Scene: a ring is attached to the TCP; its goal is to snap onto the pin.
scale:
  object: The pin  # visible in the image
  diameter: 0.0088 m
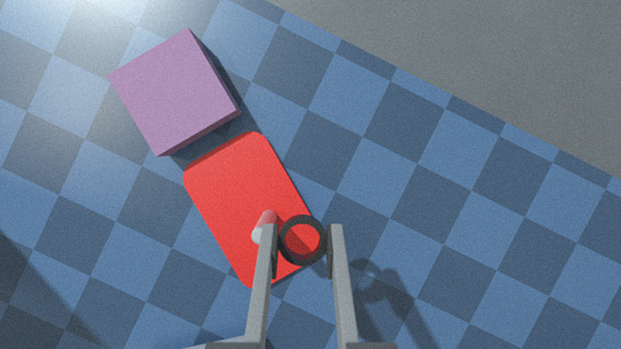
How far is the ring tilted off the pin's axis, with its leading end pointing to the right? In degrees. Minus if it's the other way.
+0.3
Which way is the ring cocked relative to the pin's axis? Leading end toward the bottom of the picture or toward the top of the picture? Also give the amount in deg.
2.0° down
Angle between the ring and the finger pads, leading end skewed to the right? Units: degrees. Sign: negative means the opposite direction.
0.0
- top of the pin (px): (260, 236)
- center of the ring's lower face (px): (302, 237)
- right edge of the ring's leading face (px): (325, 237)
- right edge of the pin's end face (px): (268, 236)
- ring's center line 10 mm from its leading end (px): (302, 241)
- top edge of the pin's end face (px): (260, 228)
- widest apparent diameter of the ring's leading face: 47 px
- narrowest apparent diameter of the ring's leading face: 46 px
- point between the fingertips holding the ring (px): (302, 236)
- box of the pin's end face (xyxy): [253, 228, 267, 243]
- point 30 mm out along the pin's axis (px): (254, 250)
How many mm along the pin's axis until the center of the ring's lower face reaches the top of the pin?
Unclear when looking along the axis: roughly 0 to 20 mm. A side view would settle it.
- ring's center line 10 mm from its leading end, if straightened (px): (302, 242)
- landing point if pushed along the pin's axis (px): (302, 235)
